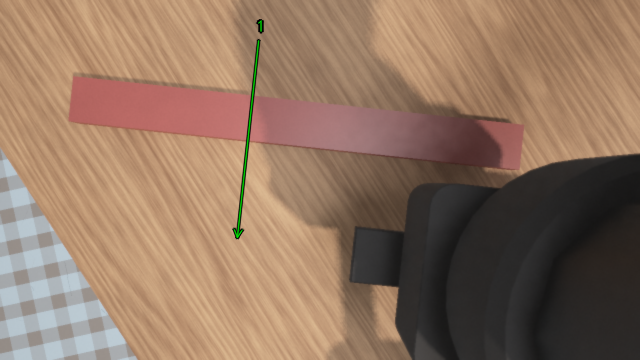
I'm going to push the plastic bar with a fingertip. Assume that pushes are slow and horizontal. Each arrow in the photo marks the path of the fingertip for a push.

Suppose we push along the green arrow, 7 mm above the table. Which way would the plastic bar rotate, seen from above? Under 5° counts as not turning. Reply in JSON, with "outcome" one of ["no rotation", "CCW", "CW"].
{"outcome": "CCW"}
